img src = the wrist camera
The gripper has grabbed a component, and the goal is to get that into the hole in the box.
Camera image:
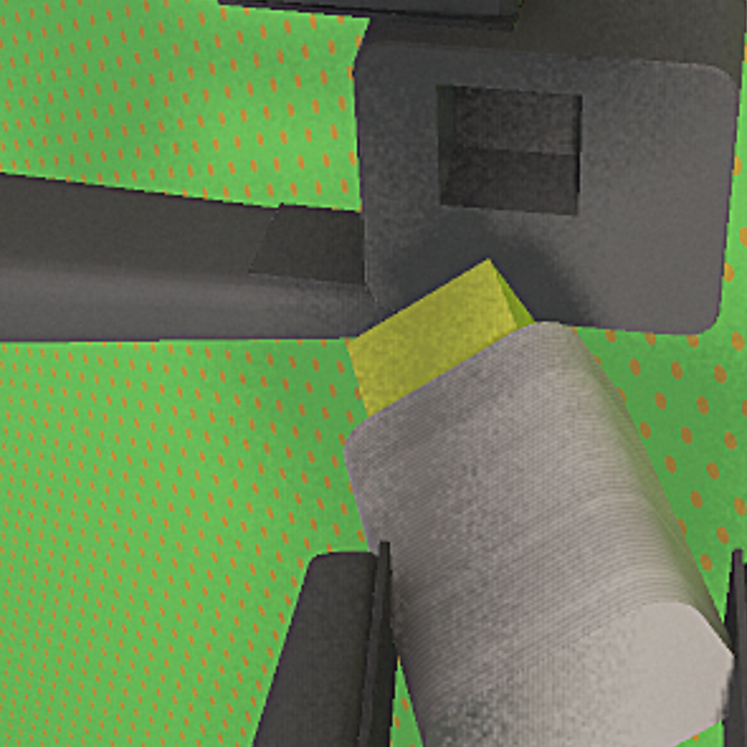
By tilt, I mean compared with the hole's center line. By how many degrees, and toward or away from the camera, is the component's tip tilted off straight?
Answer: 5 degrees, away from the camera.

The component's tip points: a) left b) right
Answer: a

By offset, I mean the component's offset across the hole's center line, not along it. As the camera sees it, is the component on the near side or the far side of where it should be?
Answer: the near side

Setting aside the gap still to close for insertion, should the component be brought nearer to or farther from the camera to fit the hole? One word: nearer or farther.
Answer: farther

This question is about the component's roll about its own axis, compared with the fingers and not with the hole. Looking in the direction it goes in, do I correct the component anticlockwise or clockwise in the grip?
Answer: clockwise

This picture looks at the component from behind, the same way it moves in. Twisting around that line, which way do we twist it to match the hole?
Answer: Clockwise.

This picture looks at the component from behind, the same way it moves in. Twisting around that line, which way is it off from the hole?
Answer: Counterclockwise.
